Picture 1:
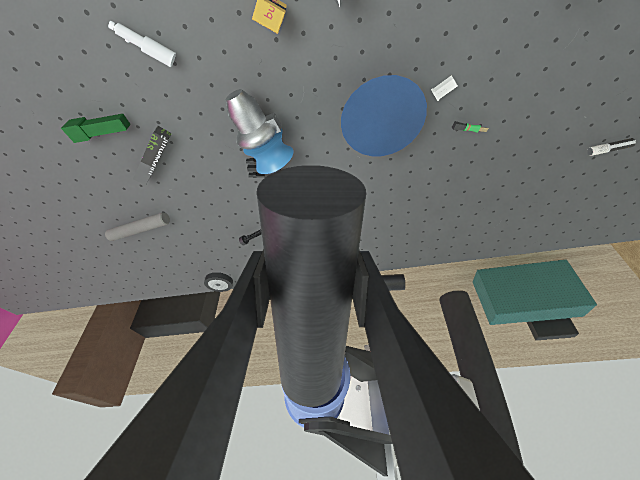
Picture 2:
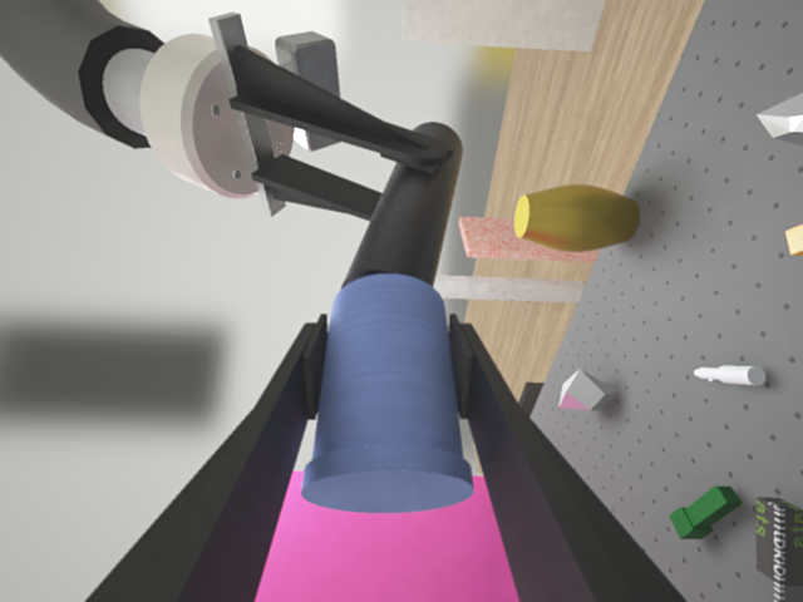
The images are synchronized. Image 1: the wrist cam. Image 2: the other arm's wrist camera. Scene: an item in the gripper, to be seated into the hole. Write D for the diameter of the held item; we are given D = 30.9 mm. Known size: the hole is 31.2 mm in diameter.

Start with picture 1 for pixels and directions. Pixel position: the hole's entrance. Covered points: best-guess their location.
(315,374)

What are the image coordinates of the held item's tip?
(311,374)

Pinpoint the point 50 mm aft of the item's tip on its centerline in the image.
(311,313)

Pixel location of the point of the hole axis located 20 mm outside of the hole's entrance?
(316,363)

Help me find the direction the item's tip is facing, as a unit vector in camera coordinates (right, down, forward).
[-0.02, 0.78, 0.63]

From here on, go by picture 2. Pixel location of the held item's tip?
(383,302)

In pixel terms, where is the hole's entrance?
(388,312)

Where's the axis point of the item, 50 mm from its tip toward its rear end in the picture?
(412,215)

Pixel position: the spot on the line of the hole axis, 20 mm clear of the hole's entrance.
(388,269)

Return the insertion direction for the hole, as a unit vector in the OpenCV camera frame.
[0.02, 0.76, -0.64]

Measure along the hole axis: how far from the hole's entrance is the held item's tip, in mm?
6 mm

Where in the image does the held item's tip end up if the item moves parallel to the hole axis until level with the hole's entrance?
(383,316)

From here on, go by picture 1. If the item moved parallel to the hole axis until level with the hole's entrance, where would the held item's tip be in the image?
(311,377)

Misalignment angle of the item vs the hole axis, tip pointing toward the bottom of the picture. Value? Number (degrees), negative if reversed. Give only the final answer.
+13

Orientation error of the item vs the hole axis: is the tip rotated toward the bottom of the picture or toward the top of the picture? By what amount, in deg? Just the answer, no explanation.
down, 13°

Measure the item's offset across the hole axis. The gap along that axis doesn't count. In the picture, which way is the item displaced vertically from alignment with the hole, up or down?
Down

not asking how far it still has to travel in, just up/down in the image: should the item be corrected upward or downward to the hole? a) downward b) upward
b

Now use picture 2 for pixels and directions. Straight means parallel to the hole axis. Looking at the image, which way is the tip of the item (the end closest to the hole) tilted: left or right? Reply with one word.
left

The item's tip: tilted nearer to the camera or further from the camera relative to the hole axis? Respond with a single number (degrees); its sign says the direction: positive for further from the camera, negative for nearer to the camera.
0
